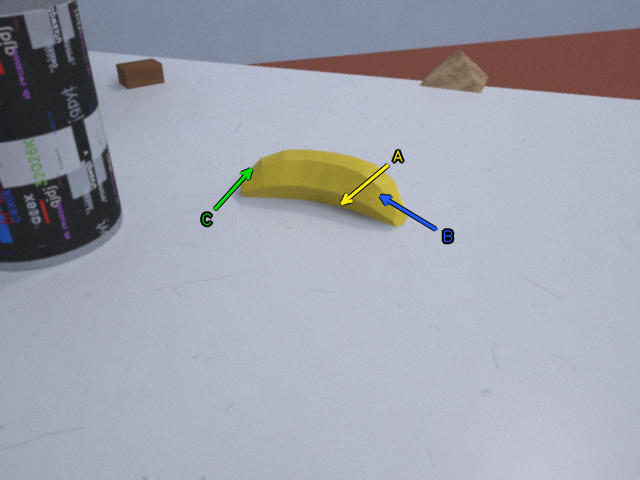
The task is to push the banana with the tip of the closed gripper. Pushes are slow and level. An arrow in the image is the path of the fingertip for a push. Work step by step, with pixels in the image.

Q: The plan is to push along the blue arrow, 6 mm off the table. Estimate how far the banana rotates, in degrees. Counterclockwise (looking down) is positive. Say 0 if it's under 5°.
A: Center of mass: (325, 181)
Path: (435, 229) to (381, 196)
Looking along the push, its line passes 20 mm right of the center of mass.
Pushing on the right turns it counterclockwise.
Answer: 15
